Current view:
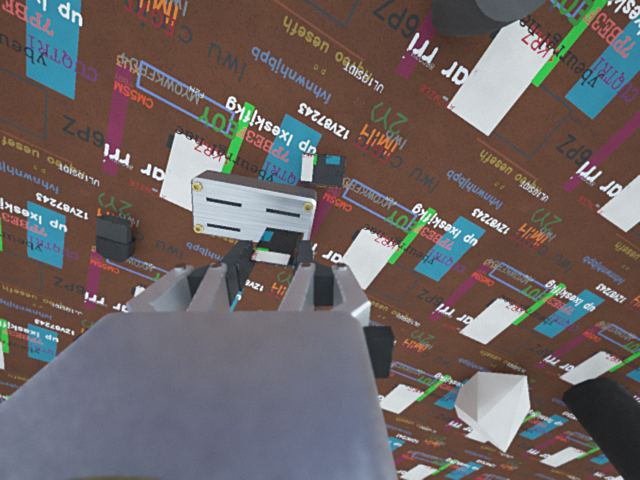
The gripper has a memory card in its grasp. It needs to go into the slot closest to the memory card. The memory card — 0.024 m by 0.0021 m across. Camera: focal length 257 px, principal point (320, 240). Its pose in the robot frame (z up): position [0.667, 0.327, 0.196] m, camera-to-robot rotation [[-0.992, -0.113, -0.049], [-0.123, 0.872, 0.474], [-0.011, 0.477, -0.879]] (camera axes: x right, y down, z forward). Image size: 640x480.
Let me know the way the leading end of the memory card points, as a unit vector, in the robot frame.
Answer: [-0.10, -0.12, -0.99]
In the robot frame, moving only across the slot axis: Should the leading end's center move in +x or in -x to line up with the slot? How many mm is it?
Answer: +x, 5.3 mm
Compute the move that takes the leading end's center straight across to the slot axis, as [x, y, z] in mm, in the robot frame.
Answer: [5.3, -0.2, 0.0]
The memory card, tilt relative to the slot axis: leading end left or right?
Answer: Right
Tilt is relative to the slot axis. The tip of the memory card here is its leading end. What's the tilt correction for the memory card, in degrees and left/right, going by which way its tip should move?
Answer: 4.2° left
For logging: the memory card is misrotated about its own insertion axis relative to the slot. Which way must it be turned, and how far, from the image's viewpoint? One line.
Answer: clockwise 5.0 degrees
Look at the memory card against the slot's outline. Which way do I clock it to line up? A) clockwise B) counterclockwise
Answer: A
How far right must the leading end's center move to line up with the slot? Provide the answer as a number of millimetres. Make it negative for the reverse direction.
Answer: -5.2
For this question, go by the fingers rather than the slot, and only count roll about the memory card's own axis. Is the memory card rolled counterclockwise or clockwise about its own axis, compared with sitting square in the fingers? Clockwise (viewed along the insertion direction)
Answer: Clockwise
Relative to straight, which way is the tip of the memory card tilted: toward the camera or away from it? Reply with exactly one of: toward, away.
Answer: toward
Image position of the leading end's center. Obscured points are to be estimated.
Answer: (285, 231)
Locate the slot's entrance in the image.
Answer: (283, 212)
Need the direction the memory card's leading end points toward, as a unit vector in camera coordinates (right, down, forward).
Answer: [0.13, -0.57, 0.81]
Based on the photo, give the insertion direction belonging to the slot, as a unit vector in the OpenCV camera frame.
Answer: [0.01, -0.48, 0.88]
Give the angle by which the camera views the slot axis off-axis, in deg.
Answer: 24.0°
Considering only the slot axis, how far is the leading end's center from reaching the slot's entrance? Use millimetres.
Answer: 27.6 mm
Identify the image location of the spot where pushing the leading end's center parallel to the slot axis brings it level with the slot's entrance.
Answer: (290, 214)
